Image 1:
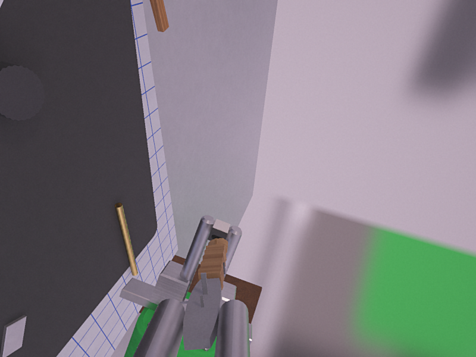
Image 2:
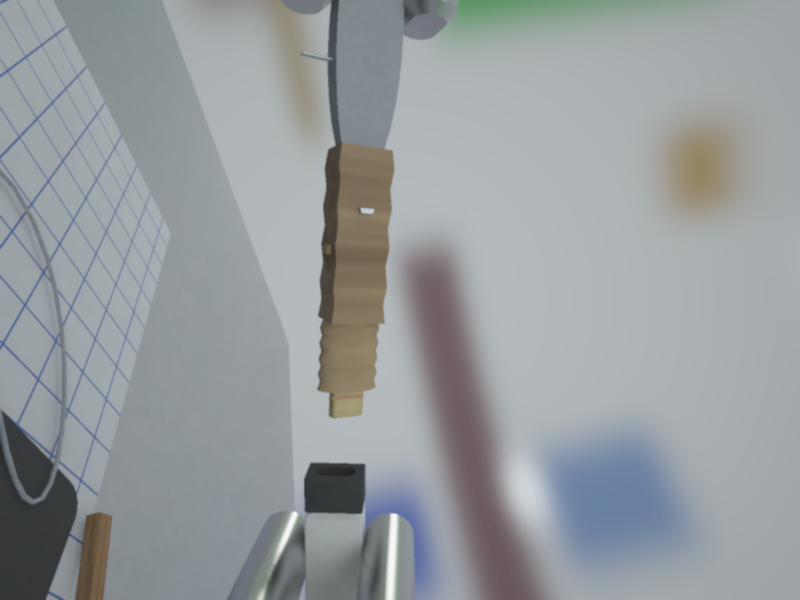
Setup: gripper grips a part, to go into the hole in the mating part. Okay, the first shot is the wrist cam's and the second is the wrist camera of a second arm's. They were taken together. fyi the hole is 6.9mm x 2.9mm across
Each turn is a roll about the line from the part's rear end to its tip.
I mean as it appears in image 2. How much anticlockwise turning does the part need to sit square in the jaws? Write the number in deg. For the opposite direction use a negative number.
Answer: -6
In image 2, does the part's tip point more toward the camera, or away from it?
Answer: away
